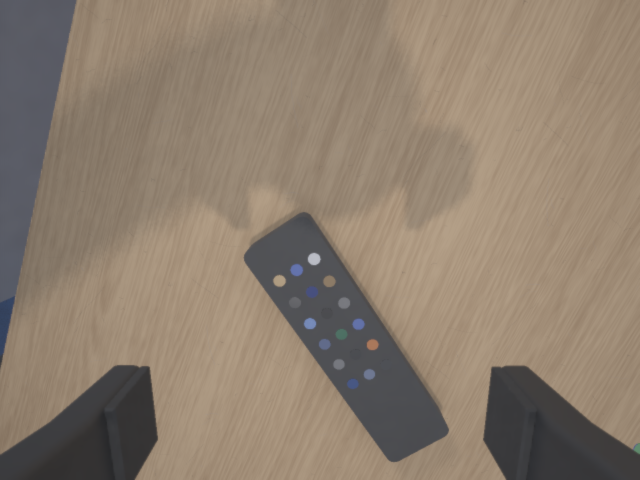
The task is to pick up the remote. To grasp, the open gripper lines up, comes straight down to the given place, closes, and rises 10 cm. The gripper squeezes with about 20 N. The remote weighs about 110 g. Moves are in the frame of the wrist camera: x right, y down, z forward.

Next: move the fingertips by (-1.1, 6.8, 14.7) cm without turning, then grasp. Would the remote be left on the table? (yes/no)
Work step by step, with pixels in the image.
Open fingertips: (238, 405) and (367, 405)
Their height above the table: 0.7 cm
Way in: a finger hits the remote at (372, 430).
Answer: yes

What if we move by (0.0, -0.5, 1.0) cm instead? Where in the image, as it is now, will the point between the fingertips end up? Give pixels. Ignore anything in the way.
(320, 371)

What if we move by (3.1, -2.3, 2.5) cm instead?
(416, 297)
